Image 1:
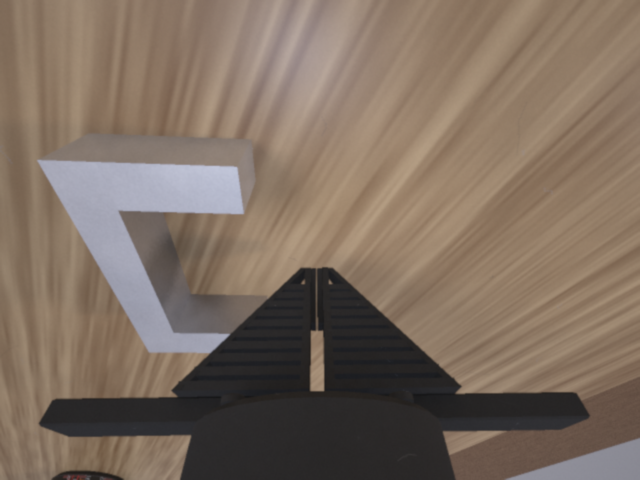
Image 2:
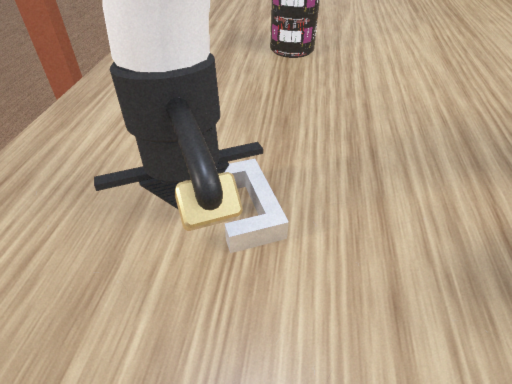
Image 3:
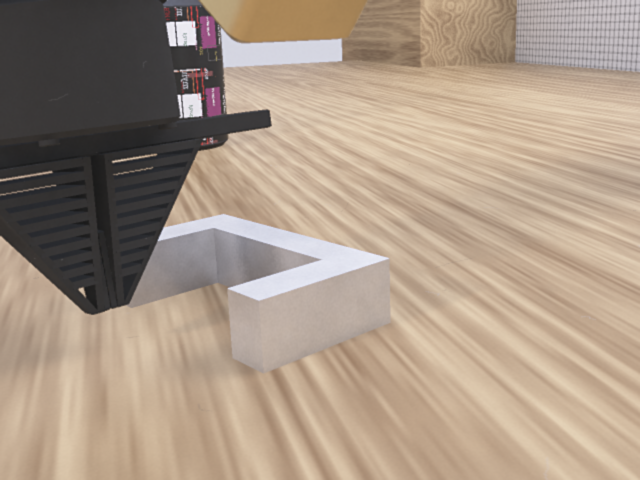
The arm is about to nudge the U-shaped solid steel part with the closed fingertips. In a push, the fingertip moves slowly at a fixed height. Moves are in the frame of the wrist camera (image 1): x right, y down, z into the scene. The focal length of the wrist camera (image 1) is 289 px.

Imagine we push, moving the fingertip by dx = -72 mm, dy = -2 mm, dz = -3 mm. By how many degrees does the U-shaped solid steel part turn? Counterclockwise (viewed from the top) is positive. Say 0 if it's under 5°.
0

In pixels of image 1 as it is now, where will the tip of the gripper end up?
(120, 267)

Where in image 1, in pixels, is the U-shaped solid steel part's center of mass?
(174, 262)

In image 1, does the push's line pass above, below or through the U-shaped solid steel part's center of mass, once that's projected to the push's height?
Through it
